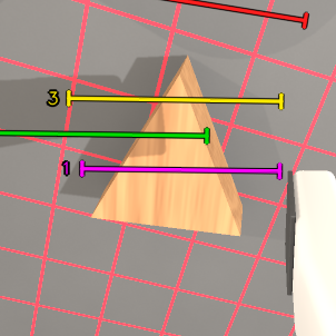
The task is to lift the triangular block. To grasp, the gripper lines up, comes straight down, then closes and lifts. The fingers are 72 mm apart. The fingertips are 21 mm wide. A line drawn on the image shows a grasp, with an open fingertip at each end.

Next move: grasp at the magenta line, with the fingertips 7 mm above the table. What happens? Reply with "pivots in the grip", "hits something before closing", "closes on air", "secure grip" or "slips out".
secure grip
